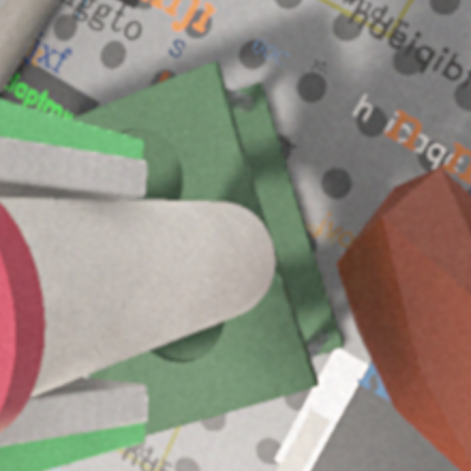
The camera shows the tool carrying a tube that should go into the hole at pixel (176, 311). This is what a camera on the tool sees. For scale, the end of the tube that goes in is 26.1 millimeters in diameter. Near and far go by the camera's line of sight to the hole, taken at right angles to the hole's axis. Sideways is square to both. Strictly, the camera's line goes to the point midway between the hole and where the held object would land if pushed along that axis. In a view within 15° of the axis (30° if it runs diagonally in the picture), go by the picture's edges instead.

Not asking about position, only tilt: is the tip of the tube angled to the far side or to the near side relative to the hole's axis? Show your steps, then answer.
Tip at (222,259)
50 mm back along its center line: (118,278)
If it were straight, that would be at (136,291)
The difference has a component of 11.6 px to the far side
At about 5.26 px/mm, that's 11.6 / 5.26 = 2.2 mm
Its back end leans asin(2.2 / 50) = 3° that way, so its tip points to the near side
=> Near side
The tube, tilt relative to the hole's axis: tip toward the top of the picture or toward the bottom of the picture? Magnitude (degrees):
4 deg down
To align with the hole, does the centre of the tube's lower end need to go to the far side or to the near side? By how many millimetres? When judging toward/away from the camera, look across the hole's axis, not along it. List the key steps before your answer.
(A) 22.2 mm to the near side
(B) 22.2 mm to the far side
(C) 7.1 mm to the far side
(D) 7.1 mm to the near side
Tip at (222,259), hole at (176,311)
Gap along the axis ≈ 15.5 mm
Pushed straight in, it lands at (240,253)
Its miss has a component of 82.0 px to the near side
Scale that way ≈ 3.7 px/mm
Offset = 82.0 / 3.7 = 22.2 mm
=> B
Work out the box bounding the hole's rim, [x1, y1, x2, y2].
[128, 258, 225, 362]
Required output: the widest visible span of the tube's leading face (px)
103
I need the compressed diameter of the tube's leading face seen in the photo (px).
94
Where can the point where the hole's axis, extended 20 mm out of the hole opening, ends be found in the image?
(146,325)
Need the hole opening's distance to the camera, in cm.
20.3 cm
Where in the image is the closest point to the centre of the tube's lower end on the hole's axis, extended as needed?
(153,322)
